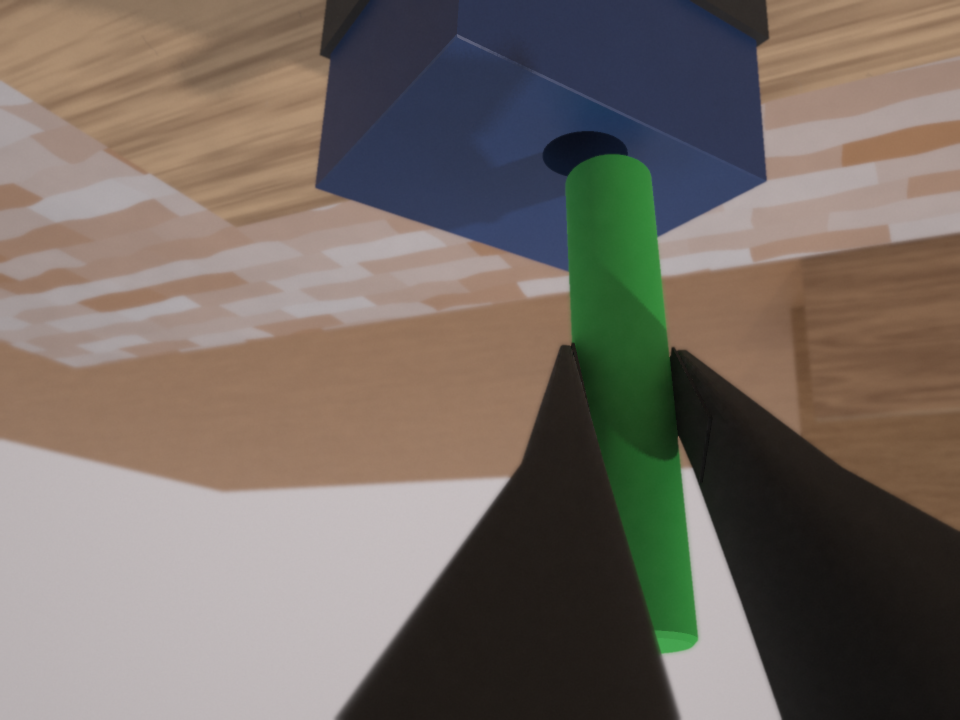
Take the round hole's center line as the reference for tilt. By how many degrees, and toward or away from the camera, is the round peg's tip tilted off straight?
9.3 degrees, away from the camera.

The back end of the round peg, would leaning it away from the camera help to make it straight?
Yes

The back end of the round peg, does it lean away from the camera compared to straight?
No

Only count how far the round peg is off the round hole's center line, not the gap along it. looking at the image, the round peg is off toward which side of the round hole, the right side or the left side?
the right side

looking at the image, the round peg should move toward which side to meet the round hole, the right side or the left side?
the left side

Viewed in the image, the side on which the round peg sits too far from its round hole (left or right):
Right

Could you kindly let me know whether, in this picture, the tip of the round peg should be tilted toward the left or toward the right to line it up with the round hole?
The tip should be tilted toward the right.

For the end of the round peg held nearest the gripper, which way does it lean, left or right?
right

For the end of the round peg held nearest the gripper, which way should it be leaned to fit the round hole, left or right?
left
